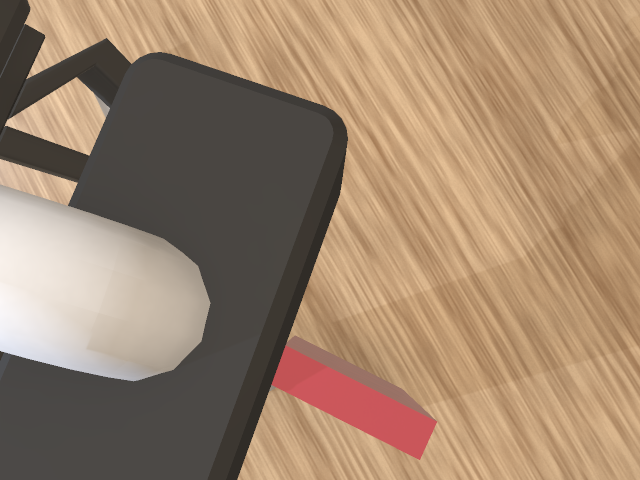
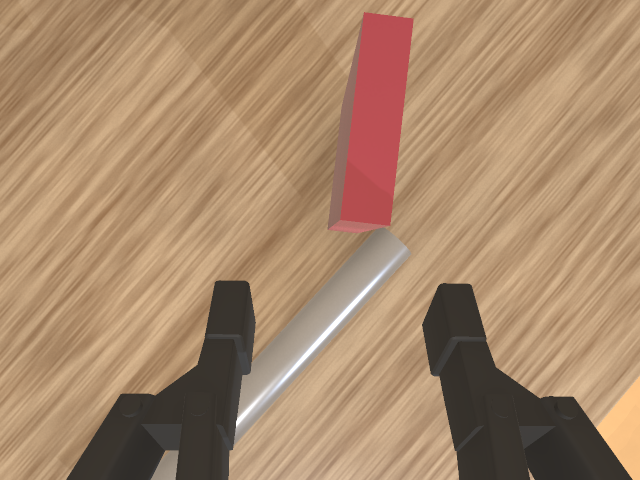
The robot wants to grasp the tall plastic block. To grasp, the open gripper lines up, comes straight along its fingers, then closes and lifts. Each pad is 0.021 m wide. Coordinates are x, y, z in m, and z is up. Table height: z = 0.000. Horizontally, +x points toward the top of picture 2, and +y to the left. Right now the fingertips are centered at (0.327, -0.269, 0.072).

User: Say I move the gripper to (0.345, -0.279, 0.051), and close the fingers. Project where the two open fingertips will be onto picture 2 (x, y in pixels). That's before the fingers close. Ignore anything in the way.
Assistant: (289, 242) and (440, 245)

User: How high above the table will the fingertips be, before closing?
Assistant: 0.051 m

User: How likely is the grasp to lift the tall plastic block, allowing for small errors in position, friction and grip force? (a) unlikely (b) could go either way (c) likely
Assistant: b
